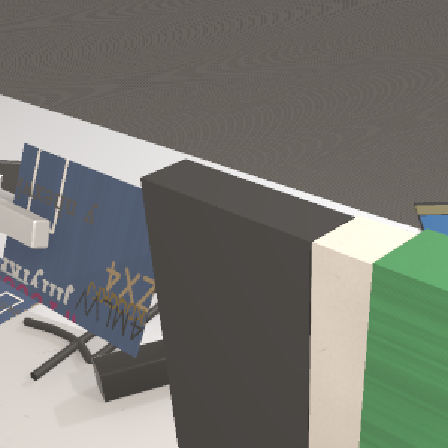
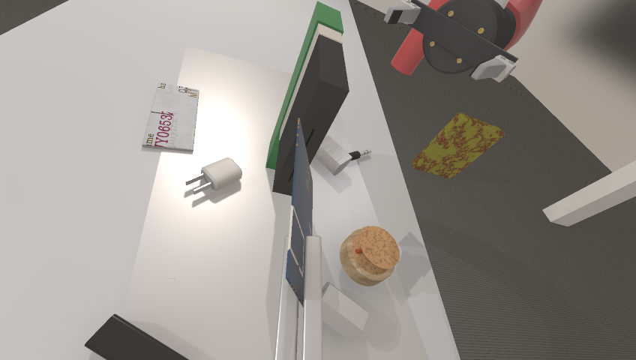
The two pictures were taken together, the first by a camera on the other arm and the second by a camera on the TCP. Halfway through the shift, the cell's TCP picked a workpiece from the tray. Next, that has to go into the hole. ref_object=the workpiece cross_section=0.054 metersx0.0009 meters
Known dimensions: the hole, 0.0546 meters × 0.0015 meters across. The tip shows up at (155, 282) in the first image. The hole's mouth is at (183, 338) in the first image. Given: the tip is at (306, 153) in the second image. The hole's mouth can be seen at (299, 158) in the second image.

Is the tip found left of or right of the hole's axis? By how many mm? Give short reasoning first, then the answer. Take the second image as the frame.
Tip at (306, 153), hole at (299, 158)
Gap along the axis ≈ 11.9 mm
Pushed straight in, it lands at (306, 141)
Its miss has a component of 6.2 px right
Scale that way ≈ 1.49 px/mm
Offset = 6.2 / 1.49 = 4.2 mm
Final answer: right, 4.2 mm

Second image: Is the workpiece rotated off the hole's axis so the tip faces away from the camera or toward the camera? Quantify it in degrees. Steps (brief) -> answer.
Tip at (306, 153)
50 mm back along its center line: (303, 224)
If it were straight, that would be at (303, 224)
The difference has a component of 0.0 px toward the camera
At about 1.05 px/mm, that's 0.0 / 1.05 = 0.0 mm
Its tail end leans asin(0.0 / 50) = 0° that way
Final answer: 0 degrees

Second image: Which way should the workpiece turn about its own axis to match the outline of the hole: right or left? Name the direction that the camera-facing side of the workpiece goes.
right

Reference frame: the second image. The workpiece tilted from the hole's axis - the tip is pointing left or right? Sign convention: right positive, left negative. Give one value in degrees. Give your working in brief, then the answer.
Tip at (306, 153)
50 mm back along its center line: (303, 224)
If it were straight, that would be at (303, 224)
The difference has a component of 0.0 px right
At about 2.03 px/mm, that's 0.0 / 2.03 = 0.0 mm
Its tail end leans asin(0.0 / 50) = 0° that way
Final answer: 0

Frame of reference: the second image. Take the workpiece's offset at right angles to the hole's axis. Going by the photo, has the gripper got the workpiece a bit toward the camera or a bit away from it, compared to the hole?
A bit toward the camera, 16.0 mm.

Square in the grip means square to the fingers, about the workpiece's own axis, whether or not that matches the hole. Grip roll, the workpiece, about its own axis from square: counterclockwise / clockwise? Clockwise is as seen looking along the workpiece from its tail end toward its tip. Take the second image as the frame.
counterclockwise
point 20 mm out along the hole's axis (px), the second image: (298, 180)
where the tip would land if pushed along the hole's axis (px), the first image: (180, 294)

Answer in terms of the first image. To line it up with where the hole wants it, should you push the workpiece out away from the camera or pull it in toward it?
Push out

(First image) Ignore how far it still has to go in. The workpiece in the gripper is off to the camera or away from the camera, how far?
To the camera, 11.1 mm.
